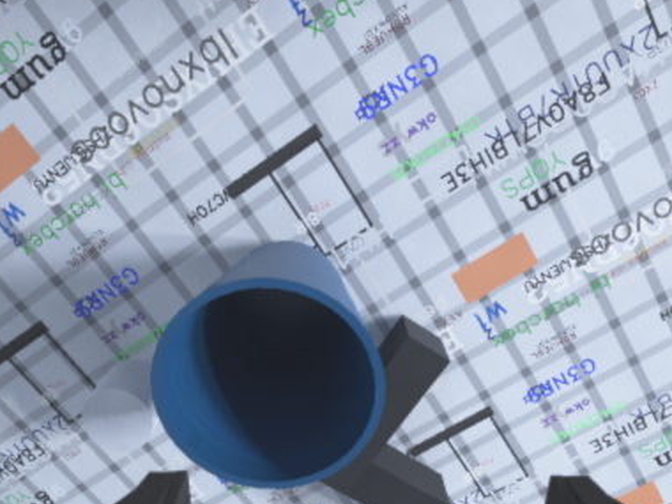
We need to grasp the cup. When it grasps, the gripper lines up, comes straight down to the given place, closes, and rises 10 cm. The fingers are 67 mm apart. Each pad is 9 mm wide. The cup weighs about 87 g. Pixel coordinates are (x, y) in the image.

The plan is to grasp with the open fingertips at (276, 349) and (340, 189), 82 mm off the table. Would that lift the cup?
Yes
